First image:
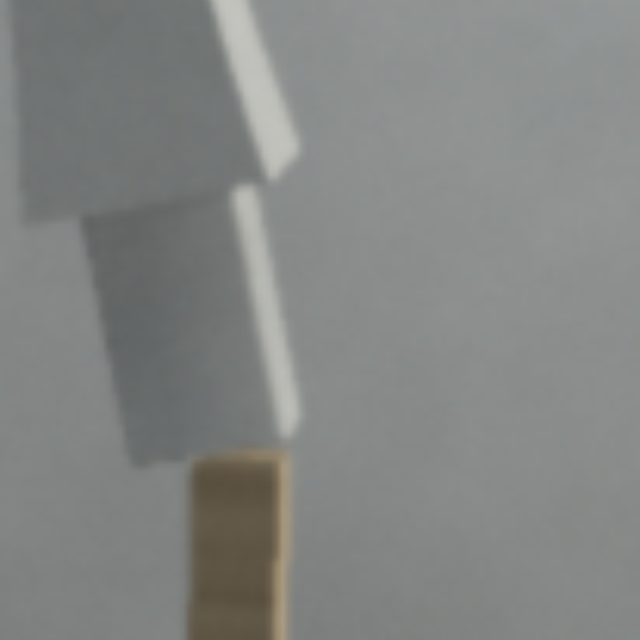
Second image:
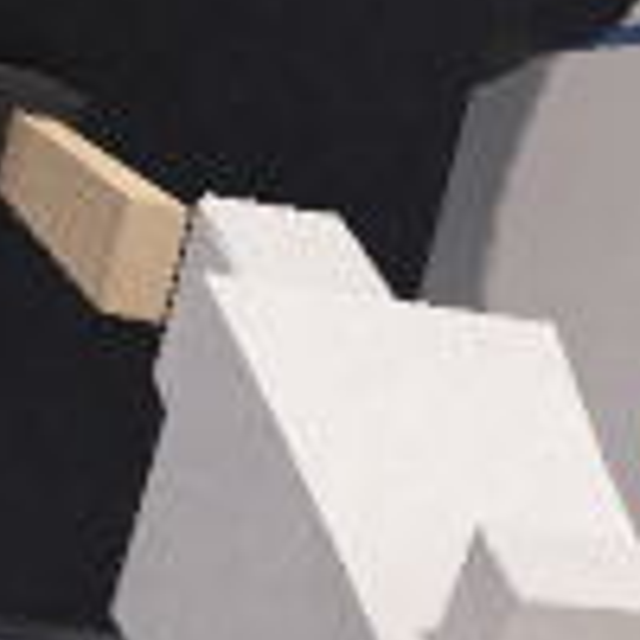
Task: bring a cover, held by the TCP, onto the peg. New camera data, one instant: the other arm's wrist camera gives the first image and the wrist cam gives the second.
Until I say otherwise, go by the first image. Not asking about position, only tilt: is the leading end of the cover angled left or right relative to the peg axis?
Right
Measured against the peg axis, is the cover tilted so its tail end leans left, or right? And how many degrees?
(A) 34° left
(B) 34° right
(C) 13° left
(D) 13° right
C
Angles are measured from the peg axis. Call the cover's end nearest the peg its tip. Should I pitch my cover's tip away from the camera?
Yes.
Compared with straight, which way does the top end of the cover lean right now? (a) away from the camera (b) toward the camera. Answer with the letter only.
a
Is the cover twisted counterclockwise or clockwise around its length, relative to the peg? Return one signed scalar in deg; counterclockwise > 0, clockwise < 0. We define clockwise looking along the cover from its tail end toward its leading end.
4
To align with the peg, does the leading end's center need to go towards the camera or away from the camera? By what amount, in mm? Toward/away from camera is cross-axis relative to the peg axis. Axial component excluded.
5.7 mm away
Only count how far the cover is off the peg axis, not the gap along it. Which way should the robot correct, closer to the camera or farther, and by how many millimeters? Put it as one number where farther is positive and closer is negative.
+5.7 mm
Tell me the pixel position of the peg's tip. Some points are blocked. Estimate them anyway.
(241, 452)
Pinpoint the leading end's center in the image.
(217, 443)
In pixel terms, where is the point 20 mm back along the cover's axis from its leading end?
(164, 185)
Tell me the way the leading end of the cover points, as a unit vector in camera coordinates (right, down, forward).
[0.19, 0.98, 0.08]
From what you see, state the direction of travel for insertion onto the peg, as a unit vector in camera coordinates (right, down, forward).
[-0.03, 0.99, 0.11]
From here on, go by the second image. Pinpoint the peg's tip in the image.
(145, 260)
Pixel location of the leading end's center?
(247, 298)
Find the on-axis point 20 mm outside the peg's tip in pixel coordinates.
(234, 340)
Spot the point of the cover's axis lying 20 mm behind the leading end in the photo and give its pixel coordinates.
(331, 474)
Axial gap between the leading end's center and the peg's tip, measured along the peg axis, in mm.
2.2 mm
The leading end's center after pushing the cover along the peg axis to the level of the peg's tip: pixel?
(237, 290)
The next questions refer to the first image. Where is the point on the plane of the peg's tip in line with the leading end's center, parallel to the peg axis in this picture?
(217, 471)
